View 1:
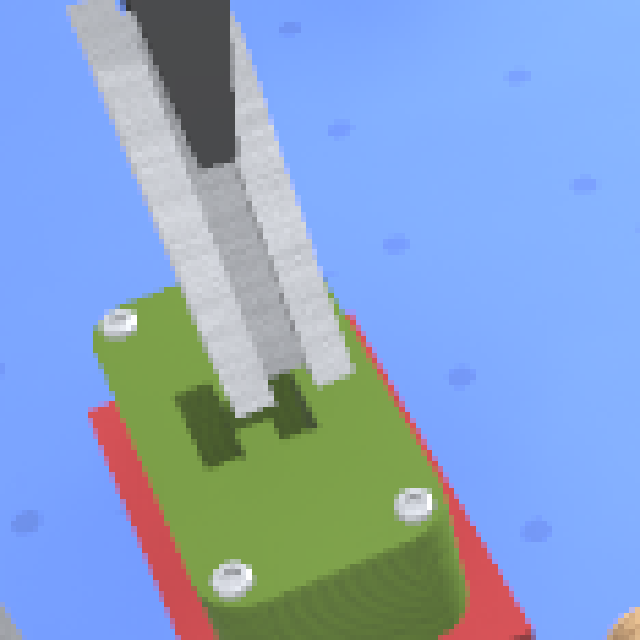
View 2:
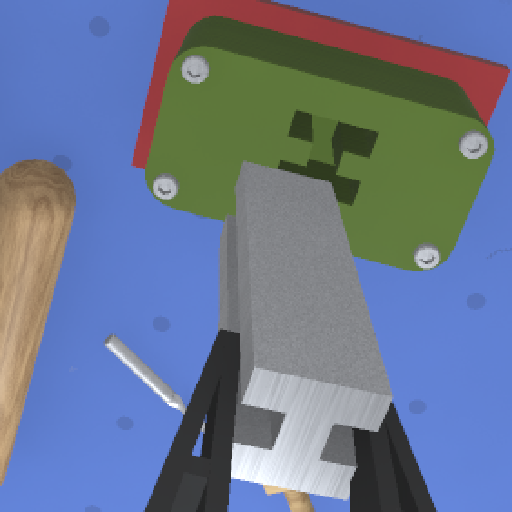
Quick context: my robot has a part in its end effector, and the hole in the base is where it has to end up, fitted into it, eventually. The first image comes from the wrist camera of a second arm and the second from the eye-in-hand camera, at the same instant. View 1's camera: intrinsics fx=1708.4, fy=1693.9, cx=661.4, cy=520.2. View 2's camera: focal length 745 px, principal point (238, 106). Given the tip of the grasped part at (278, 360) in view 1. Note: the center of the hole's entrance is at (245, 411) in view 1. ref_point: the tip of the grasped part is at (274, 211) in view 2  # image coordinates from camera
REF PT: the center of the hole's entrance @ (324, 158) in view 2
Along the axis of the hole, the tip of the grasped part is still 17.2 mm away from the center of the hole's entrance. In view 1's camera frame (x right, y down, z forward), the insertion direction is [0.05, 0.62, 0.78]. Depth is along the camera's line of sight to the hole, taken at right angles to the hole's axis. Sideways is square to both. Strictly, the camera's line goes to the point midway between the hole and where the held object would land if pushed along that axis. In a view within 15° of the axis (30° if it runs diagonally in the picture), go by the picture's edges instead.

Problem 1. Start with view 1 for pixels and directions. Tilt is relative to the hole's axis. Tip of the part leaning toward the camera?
Yes
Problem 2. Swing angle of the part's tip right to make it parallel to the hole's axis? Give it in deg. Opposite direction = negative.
-1.4
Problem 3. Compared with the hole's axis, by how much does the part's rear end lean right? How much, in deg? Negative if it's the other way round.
-1.4
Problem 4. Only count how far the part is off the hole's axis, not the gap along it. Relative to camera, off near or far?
Near
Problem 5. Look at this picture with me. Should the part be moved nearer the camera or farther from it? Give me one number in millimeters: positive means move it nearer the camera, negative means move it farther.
-9 mm
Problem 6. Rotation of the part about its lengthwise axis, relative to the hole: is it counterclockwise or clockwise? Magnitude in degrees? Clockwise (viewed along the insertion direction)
Clockwise, 1.0°
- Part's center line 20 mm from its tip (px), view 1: (240, 258)
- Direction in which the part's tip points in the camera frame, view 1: [0.11, 0.67, 0.73]
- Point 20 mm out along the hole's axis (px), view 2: (328, 202)
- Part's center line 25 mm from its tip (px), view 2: (283, 282)
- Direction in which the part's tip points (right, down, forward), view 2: [-0.02, -0.37, 0.93]
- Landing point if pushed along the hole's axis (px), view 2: (276, 173)
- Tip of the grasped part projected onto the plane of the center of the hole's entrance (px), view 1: (302, 433)
